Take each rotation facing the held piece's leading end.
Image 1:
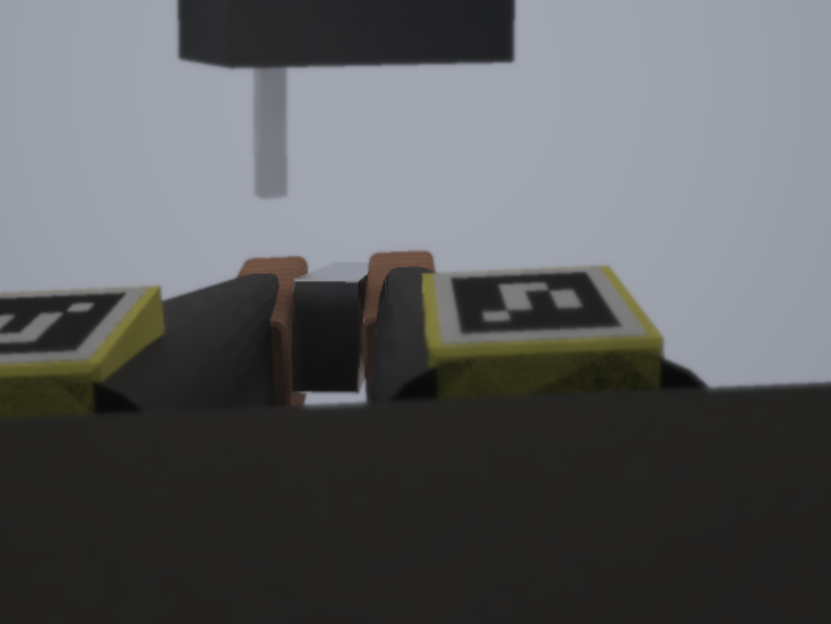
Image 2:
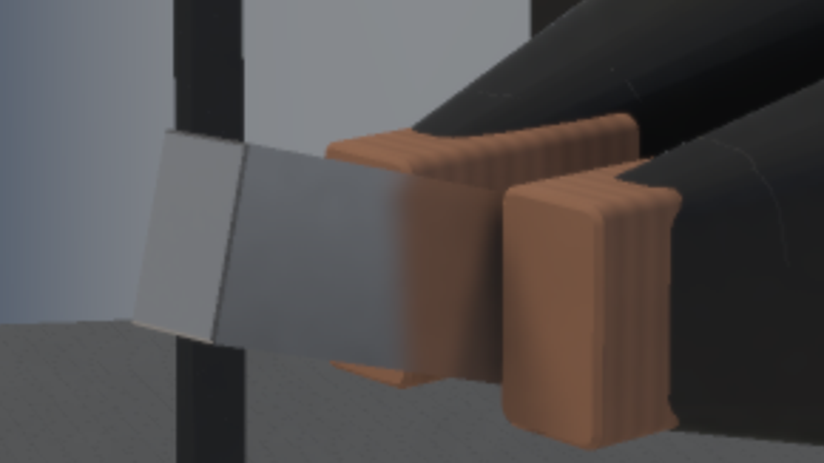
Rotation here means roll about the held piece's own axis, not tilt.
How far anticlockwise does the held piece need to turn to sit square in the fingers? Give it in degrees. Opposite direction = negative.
-3
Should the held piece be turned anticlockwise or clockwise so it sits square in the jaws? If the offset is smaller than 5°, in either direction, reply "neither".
neither
